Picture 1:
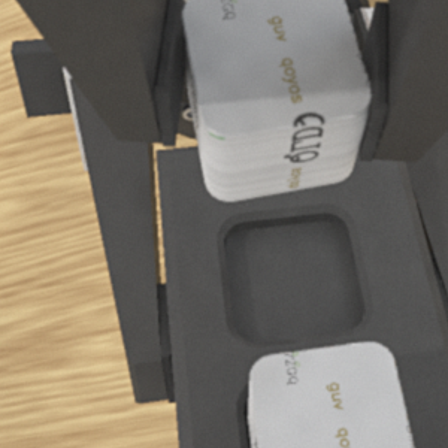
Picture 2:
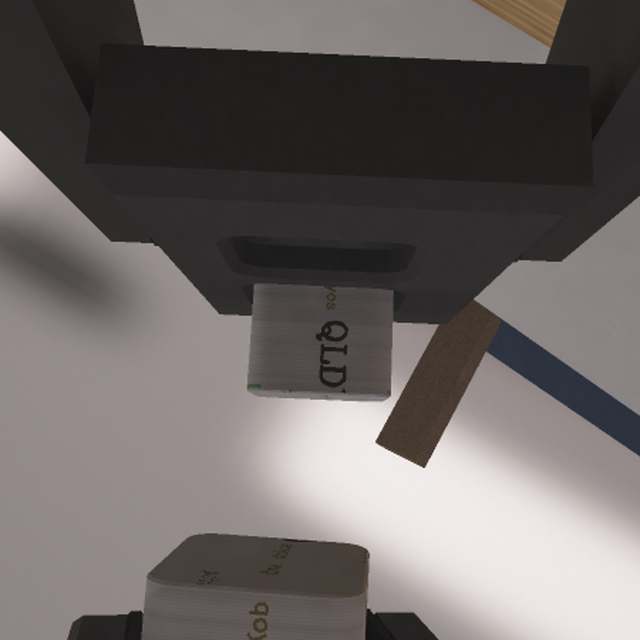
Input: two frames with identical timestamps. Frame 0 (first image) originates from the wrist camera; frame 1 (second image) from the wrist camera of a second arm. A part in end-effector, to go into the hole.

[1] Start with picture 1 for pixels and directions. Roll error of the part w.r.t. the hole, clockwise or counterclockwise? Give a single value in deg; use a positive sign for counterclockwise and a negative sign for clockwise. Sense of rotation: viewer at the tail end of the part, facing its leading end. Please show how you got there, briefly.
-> Across its leading end, its midline runs from (196, 138) to (340, 114)
Matched to the hole, that would run from (195, 133) to (341, 118)
So it's rolled about 4° counterclockwise
Final answer: 4

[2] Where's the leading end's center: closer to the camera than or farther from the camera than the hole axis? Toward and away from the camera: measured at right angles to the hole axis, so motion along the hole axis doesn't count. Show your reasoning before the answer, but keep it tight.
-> Picture 1: leading end at (269, 126), hole at (293, 271)
Picture 2: leading end at (267, 560), hole at (322, 262)
Let g be the gap along the axis, d the offset away from picture 1's camera, and s the offset to the right in picture 1
s ≈ -6.5 mm
In picture 1 it looks 22.3 mm out along the axis: 0.41 g + 0.91 d + 0.04 s = 22.3
In picture 2 it looks 35.1 mm out along the axis: 0.98 g - 0.2 d + 0.04 s = 35.1
Solving: g = 37.7 mm, d = 7.8 mm
Final answer: farther

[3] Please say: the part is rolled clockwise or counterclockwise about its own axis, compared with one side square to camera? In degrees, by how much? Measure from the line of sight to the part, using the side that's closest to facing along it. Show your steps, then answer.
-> Across its leading end, its midline runs from (196, 138) to (340, 114)
Square to the camera, that would run from (196, 120) to (342, 131)
So it's rolled about 16° counterclockwise
Final answer: counterclockwise, 16°

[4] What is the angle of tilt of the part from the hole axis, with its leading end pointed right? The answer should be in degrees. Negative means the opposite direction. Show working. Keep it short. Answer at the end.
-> Leading end at (269, 126)
20 mm back along its center line: (274, 59)
If it were straight, that would be at (274, 47)
The difference has a component of 1.7 px right
At about 7.11 px/mm, that's 1.7 / 7.11 = 0.2 mm
Its tail end leans asin(0.2 / 20) = 1° that way, so its leading end points left
Final answer: -1

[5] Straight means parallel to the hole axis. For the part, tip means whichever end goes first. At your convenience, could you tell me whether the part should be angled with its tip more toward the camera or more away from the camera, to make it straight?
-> Toward

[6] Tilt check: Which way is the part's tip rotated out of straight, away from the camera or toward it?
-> The tip is rotated 6° away from the camera.

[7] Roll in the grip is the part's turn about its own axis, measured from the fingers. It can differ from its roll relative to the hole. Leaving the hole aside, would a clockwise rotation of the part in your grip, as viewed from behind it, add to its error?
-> No

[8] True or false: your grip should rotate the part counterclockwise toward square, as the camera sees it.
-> False

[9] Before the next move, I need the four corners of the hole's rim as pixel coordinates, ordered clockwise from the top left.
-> (221, 221), (345, 207), (370, 325), (236, 343)

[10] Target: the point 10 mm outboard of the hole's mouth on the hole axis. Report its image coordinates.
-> (296, 248)

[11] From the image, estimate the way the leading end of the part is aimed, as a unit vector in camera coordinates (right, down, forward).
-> [-0.06, 0.48, 0.88]

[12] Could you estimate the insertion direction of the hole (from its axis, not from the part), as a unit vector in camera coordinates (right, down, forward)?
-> [-0.06, 0.56, 0.82]

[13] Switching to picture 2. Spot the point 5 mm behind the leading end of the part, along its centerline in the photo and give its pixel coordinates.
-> (264, 605)

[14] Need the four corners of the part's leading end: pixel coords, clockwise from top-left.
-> (137, 580), (192, 531), (370, 544), (364, 597)

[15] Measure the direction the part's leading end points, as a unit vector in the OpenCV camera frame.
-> [0.06, -0.99, 0.16]

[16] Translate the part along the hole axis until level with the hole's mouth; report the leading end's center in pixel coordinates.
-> (286, 246)

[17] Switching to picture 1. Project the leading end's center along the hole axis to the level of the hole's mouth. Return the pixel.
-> (263, 232)

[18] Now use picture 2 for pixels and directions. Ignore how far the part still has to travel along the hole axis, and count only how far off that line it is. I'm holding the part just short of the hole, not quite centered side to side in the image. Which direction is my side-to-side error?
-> Leftward.
